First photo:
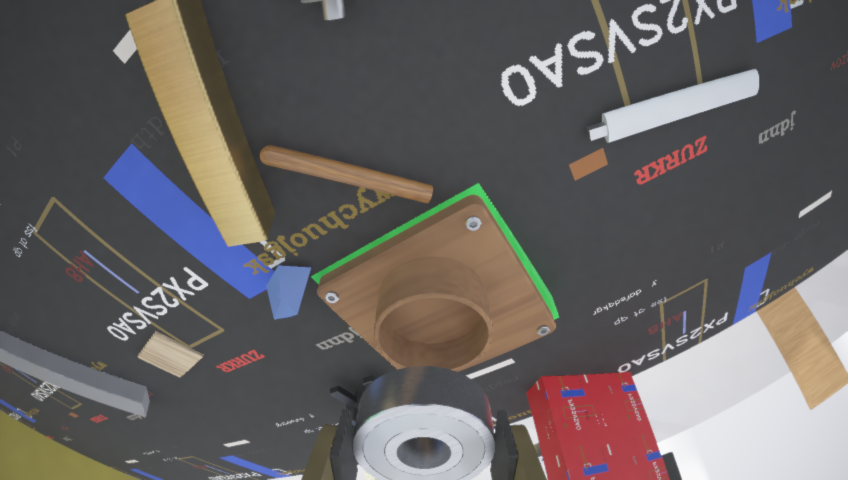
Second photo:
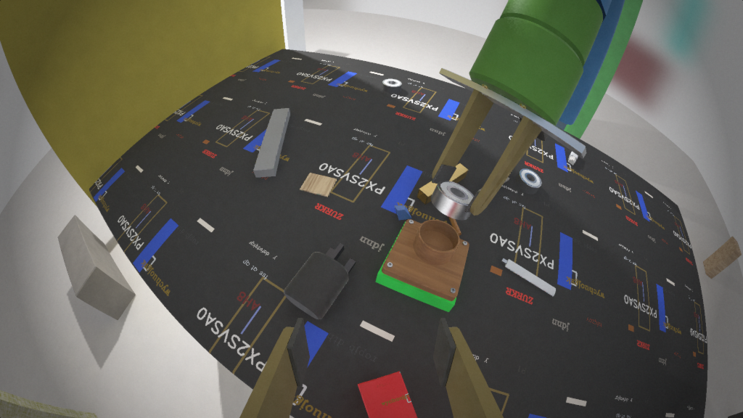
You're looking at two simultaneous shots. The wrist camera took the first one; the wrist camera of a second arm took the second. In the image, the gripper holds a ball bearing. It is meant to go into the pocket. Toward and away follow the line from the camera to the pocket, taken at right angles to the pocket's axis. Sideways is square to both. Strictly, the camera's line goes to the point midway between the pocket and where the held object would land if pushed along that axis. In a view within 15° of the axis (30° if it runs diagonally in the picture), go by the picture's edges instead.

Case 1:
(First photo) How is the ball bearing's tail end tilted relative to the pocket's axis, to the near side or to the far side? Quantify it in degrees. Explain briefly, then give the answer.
If it were straight, the ball bearing would be seen about 59° from end-on
It's seen about 47° from end-on
Its tail end leans 59 - 47 = 12° to the near side, so its leading end points to the far side
So: 12 degrees to the near side
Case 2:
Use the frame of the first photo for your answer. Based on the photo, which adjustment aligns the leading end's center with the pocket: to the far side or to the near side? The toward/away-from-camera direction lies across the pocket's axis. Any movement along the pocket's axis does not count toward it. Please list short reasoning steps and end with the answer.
The first photo: leading end at (424, 414), pocket at (433, 338)
The second photo: leading end at (450, 206), pocket at (439, 235)
Let g be the gap along the axis, d the offset away from the first photo's camera, and s the offset to the right in the first photo
s ≈ -3.1 mm
In the first photo it looks 21.8 mm out along the axis: 0.74 g + 0.67 d + 0.01 s = 21.8
In the second photo it looks 26.3 mm out along the axis: 0.73 g - 0.61 d - 0.33 s = 26.3
Solving: g = 32.2 mm, d = -2.9 mm
So: Far side
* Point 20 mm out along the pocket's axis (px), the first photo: (434, 386)
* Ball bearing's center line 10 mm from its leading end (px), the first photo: (424, 441)
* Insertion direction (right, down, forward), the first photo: [0.00, -0.56, 0.83]
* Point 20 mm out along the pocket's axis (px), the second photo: (446, 219)
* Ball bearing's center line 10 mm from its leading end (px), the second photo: (455, 196)
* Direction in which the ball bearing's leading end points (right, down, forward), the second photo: [-0.29, 0.78, 0.56]
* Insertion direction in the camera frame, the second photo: [-0.12, 0.73, 0.67]
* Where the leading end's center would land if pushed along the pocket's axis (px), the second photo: (439, 231)
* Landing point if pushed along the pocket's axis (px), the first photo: (424, 332)
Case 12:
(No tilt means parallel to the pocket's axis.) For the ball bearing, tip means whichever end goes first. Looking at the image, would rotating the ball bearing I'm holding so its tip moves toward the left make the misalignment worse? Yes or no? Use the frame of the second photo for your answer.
Yes
